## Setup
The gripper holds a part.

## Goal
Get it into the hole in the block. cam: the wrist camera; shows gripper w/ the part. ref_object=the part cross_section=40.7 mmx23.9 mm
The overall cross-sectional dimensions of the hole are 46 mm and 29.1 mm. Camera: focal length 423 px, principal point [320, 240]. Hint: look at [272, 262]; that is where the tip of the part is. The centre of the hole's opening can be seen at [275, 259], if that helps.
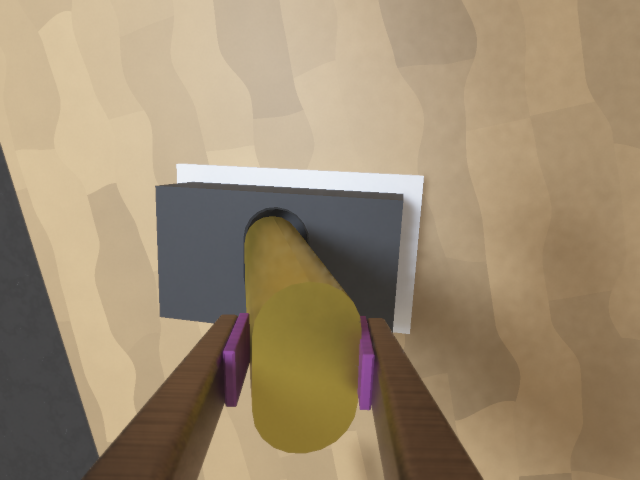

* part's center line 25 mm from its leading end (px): [277, 277]
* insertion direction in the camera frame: [0.19, -0.19, 0.96]
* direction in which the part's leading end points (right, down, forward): [-0.19, -0.19, 0.96]
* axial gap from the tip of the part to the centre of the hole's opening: 7.4 mm
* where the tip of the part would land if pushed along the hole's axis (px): [277, 258]
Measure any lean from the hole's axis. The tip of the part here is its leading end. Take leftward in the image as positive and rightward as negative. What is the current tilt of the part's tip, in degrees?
22°
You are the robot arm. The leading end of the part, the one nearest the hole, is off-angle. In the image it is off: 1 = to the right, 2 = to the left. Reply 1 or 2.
2
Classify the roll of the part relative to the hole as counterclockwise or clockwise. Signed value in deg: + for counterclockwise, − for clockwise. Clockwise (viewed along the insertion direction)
1
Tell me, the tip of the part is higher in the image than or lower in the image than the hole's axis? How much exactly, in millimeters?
0.5 mm higher
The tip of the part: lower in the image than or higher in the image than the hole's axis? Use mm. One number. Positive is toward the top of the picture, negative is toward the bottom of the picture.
0.5
